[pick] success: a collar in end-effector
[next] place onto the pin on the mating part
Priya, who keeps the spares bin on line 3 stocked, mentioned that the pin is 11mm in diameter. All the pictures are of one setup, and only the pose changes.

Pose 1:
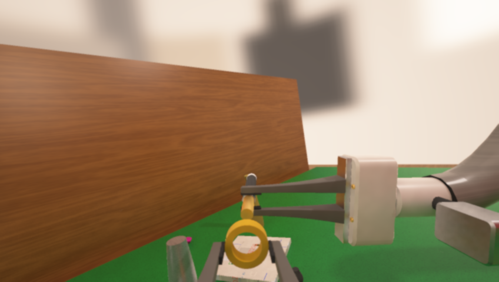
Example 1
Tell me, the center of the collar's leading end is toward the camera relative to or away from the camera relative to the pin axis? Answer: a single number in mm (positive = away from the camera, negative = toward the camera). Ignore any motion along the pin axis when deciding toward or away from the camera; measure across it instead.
8.2

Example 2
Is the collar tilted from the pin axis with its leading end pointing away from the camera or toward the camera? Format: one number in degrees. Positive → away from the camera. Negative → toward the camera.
4.9
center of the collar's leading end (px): [246, 239]
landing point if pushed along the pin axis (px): [248, 224]

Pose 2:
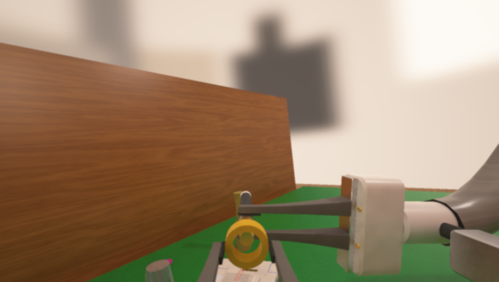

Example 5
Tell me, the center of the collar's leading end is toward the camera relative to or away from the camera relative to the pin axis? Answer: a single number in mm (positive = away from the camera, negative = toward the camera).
0.0

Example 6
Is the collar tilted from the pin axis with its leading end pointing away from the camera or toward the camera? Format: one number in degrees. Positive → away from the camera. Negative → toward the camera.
0.0
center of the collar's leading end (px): [246, 239]
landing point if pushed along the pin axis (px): [246, 238]
